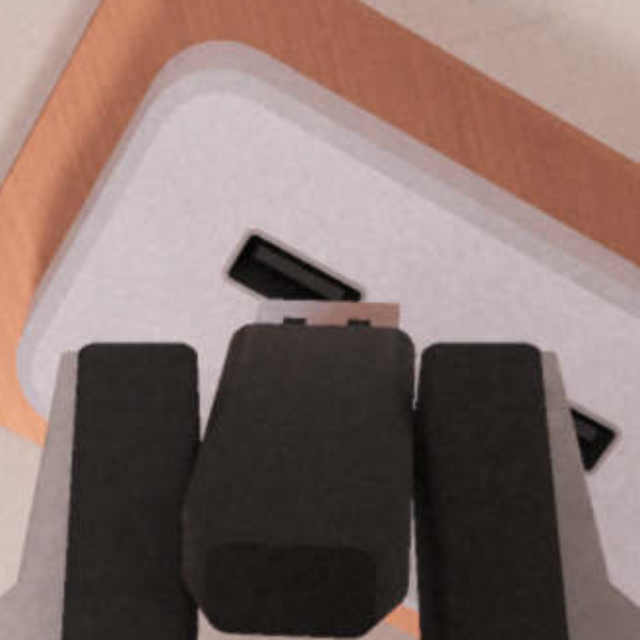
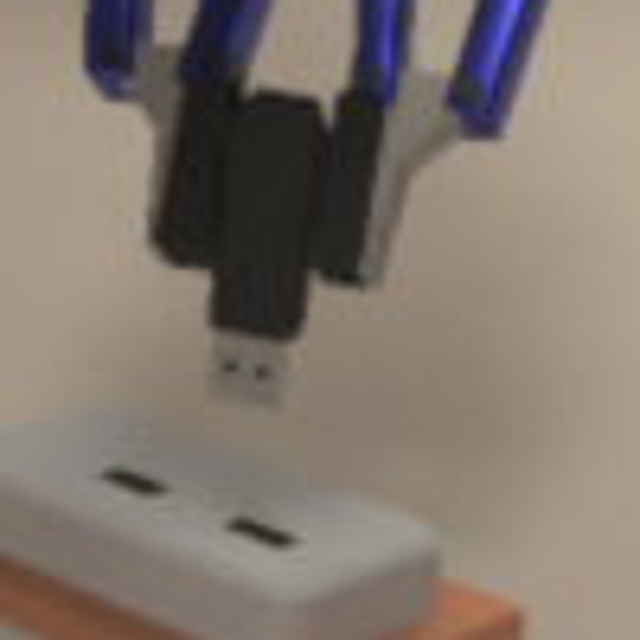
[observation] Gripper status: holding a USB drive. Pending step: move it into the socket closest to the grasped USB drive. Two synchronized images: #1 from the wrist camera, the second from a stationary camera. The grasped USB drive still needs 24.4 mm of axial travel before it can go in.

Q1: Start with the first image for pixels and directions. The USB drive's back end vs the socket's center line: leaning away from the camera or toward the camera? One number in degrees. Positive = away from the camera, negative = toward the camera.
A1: -3
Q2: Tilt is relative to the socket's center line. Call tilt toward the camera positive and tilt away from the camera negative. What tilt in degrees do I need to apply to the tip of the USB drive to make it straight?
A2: +3°
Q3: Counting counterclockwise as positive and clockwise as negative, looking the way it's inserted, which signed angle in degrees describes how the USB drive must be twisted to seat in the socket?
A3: -30°
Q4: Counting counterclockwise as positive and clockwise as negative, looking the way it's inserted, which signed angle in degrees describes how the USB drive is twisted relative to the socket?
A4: 30°
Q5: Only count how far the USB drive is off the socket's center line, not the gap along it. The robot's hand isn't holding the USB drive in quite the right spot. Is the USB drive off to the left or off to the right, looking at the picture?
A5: It's off to the right.
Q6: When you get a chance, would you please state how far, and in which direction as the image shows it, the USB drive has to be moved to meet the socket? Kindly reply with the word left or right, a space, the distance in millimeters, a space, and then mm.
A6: left 3 mm
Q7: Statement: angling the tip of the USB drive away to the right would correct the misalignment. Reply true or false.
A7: false
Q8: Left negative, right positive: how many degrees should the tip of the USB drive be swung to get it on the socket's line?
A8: -5°
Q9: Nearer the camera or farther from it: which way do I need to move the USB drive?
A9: Farther from it.
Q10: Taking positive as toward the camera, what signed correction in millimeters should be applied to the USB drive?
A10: -5 mm
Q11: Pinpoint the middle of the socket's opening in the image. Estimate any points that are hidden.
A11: (295, 284)
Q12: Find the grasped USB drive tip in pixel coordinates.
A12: (329, 325)
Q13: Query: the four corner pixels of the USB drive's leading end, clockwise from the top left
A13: (259, 298), (400, 302), (398, 352), (259, 348)
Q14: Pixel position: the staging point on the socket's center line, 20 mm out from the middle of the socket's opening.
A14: (299, 363)
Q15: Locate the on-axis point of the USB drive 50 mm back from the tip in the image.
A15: (290, 589)
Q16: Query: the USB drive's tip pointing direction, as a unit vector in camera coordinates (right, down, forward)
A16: [0.08, -0.39, 0.92]
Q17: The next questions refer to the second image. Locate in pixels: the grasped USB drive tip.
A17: (246, 398)
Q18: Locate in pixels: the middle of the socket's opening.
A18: (261, 533)
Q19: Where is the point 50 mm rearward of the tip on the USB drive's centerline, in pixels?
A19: (284, 98)
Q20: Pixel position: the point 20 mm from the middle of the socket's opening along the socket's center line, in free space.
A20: (267, 416)
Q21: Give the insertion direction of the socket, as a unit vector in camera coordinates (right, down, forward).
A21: [-0.07, 0.97, 0.21]
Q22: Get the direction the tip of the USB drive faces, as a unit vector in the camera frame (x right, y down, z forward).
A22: [-0.14, 0.95, 0.26]
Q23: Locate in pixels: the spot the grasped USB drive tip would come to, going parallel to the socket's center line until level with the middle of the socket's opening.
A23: (238, 543)
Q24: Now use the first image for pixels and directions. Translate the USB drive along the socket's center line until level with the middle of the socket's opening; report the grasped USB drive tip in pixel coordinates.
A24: (320, 233)
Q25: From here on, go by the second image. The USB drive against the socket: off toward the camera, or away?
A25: toward the camera
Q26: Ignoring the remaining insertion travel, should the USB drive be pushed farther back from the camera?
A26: Yes.
